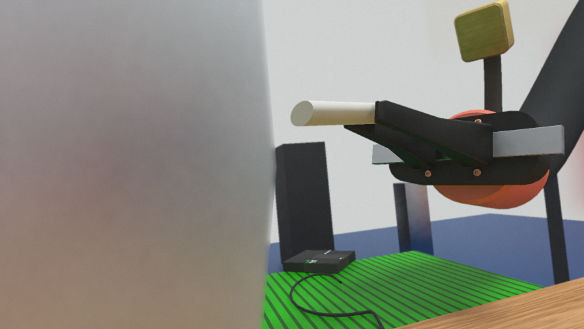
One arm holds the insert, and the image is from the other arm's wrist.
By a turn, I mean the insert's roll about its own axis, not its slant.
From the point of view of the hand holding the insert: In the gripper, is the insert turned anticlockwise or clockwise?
Clockwise
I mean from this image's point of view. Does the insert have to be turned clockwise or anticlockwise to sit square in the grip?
Clockwise
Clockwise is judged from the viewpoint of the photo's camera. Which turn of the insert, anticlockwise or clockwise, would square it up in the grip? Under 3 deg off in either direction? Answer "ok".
Clockwise
